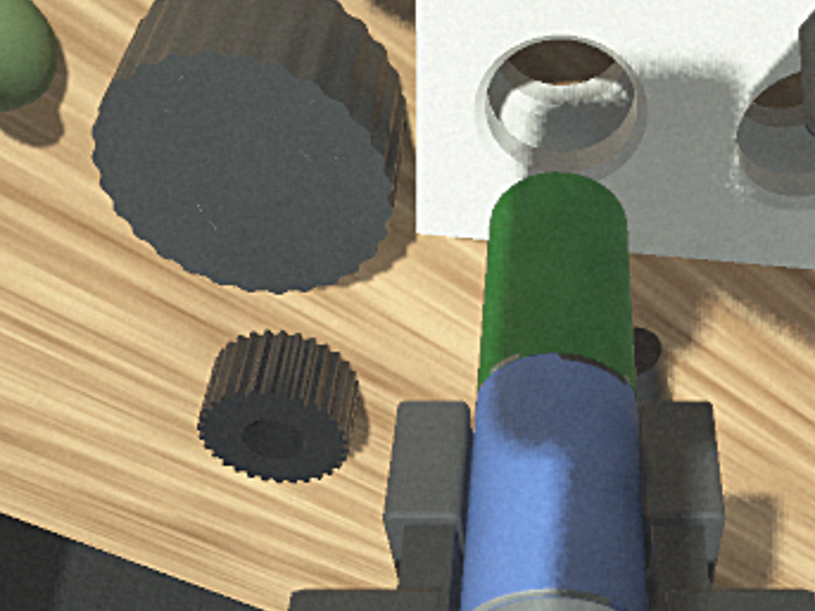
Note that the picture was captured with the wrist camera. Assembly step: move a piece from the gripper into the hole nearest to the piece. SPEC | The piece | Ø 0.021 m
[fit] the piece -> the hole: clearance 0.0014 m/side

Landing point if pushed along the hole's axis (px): [559, 161]
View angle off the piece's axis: 39 deg
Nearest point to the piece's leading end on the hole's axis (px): [560, 182]
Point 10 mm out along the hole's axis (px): [560, 155]

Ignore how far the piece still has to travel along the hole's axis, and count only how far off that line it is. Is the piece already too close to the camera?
No
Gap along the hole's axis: 17 mm

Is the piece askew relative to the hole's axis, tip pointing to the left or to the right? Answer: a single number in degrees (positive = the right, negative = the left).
0
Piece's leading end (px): [558, 227]
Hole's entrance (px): [560, 116]
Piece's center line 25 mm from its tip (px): [557, 346]
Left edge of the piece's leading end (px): [489, 226]
